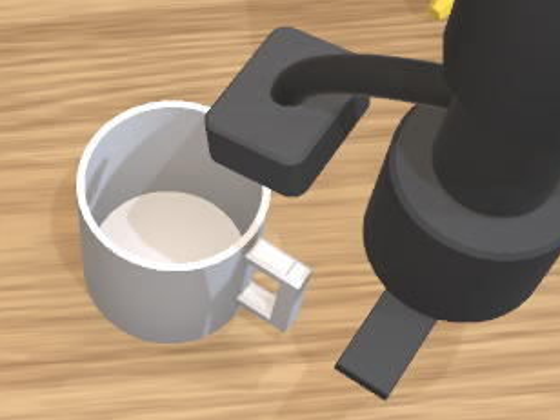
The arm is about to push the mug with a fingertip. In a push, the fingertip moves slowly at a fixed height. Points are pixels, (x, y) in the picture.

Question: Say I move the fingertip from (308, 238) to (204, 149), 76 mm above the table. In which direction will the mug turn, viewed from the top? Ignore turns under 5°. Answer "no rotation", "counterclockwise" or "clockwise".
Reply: counterclockwise
